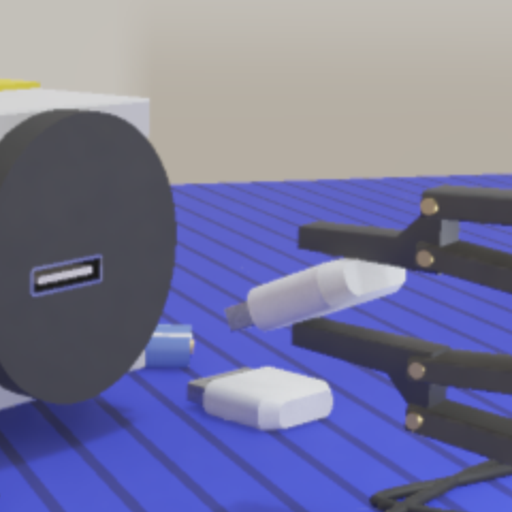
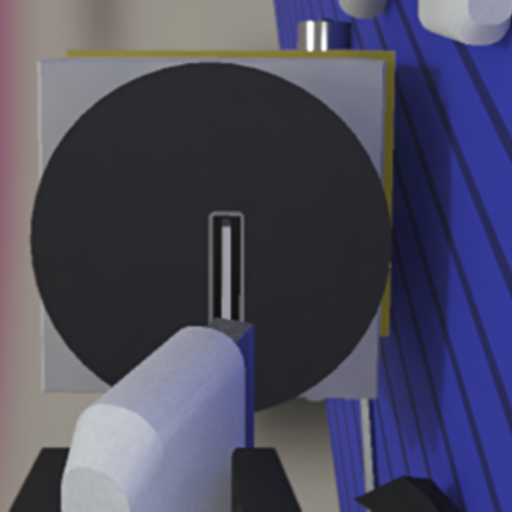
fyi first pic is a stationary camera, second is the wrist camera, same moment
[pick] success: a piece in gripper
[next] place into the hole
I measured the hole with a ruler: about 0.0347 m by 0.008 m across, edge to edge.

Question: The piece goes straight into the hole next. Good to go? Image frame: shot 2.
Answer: No. Tilt the piece's tail end 24° right, pivoting on its leading end. Then push it straight in.
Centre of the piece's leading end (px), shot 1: (261, 311)
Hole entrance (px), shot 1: (67, 275)
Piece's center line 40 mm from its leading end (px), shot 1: (359, 278)
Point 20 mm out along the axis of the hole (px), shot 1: (111, 283)
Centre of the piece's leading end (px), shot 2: (235, 411)
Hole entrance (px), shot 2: (226, 275)
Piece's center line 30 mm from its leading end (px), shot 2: (157, 507)
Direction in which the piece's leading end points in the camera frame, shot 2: [0.44, -0.11, 0.89]
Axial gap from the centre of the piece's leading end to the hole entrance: 83 mm
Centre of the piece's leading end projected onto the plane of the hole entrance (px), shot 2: (226, 275)
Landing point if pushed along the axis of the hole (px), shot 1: (67, 275)
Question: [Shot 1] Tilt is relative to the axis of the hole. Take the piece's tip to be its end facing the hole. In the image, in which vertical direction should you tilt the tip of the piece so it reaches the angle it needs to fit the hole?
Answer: Up
